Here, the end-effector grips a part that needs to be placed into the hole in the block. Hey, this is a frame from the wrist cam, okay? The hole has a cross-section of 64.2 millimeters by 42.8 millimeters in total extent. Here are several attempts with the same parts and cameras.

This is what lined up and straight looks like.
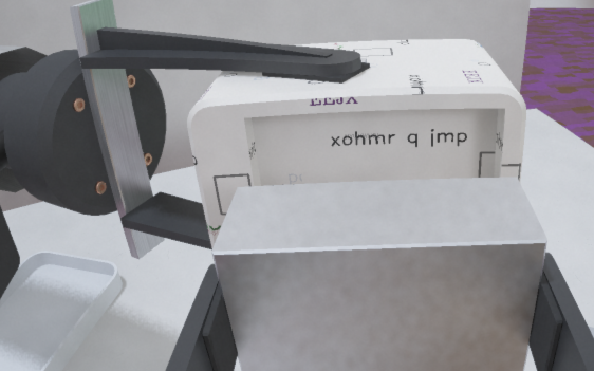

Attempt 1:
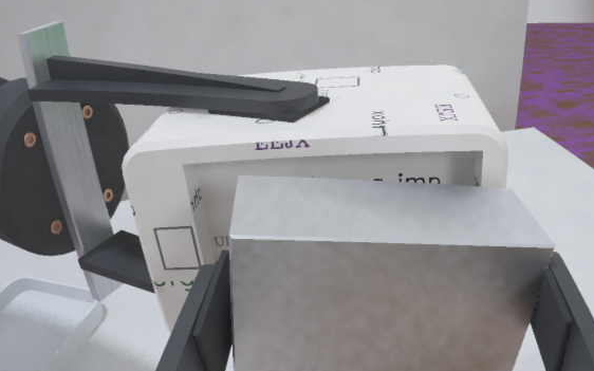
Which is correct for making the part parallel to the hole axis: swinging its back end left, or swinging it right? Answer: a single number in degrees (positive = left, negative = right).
8
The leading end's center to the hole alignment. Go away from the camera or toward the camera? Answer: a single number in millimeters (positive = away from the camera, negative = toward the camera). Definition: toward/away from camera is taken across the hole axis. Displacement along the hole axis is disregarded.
1.6
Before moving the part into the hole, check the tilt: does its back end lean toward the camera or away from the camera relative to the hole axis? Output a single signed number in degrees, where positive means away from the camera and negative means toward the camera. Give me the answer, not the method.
-1
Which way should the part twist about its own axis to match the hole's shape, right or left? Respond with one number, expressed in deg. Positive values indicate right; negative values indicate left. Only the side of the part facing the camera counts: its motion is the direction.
-9
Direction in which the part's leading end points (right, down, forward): [-0.14, -0.53, 0.84]

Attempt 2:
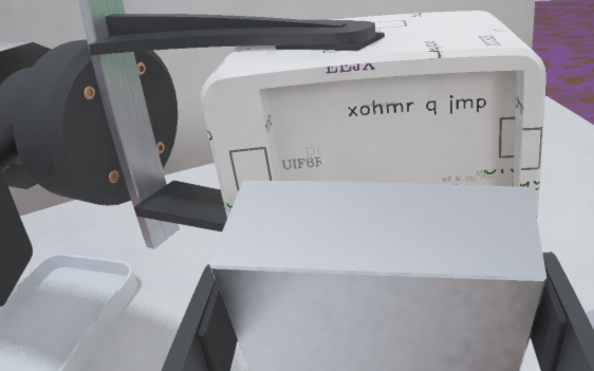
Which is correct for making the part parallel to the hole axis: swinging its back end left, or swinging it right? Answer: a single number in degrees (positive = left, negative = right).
-7
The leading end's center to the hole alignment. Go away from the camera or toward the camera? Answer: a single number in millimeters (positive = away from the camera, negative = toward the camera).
-6.3
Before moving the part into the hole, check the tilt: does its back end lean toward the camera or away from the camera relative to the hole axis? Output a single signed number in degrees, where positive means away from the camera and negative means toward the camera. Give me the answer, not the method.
11
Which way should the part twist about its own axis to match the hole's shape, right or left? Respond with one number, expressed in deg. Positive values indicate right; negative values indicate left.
-2
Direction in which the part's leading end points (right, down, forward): [0.09, -0.71, 0.69]

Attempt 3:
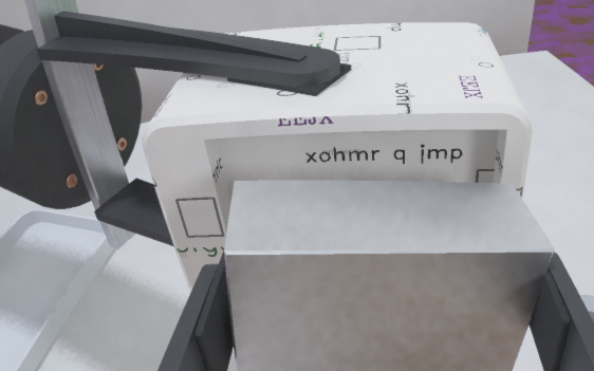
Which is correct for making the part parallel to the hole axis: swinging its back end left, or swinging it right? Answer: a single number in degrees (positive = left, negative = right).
8
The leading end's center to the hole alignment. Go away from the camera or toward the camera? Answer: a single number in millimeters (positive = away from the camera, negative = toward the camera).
-1.1
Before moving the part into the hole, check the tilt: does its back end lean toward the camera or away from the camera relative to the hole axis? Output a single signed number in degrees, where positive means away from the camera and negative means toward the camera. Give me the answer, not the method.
-6
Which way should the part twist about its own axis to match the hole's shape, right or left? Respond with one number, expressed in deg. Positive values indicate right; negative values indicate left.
-7
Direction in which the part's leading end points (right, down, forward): [-0.13, -0.59, 0.80]

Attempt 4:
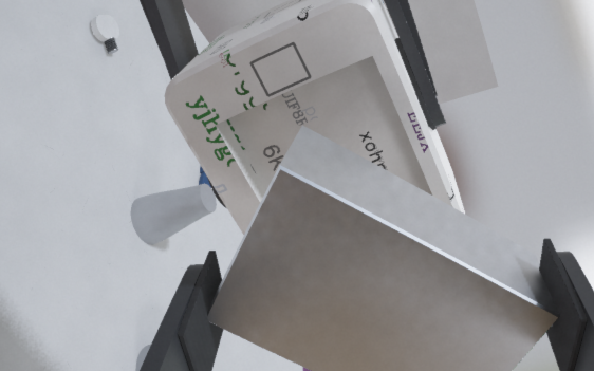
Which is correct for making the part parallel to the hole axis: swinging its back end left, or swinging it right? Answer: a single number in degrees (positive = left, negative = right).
-3
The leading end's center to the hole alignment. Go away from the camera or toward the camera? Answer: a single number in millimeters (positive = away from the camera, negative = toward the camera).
2.2
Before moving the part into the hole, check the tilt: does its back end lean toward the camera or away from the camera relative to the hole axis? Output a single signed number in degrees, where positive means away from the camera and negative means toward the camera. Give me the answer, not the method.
-6
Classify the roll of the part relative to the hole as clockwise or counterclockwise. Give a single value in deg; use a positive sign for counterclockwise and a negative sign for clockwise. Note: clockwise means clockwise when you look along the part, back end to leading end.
38
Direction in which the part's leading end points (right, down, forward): [0.04, -0.48, 0.88]

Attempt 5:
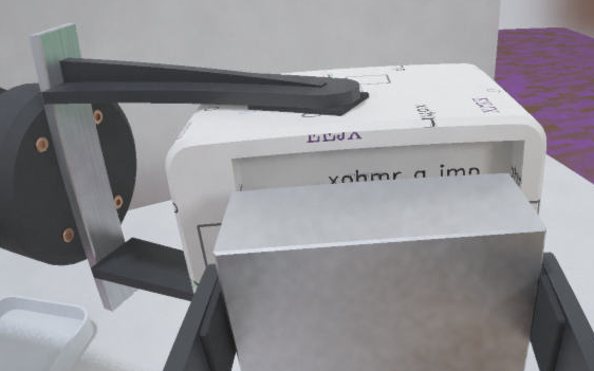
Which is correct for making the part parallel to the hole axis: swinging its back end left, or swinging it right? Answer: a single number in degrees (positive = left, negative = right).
0
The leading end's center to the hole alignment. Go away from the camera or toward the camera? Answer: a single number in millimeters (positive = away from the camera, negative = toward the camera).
1.0
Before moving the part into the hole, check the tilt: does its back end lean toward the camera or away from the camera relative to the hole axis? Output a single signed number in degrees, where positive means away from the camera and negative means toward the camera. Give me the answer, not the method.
0
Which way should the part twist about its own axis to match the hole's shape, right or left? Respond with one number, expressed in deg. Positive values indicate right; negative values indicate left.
0
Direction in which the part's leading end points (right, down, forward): [-0.08, -0.52, 0.85]

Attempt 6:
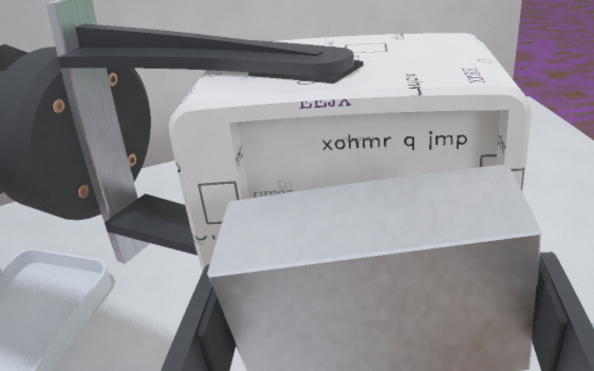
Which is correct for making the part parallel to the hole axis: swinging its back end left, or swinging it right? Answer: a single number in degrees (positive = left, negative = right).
1
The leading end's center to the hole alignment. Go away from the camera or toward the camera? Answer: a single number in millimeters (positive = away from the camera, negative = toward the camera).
-1.7
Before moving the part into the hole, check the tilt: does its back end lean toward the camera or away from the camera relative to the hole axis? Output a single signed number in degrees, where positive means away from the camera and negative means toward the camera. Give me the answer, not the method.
1
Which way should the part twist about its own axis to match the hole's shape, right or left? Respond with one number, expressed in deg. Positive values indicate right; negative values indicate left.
5
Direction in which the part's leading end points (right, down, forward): [-0.04, -0.60, 0.80]
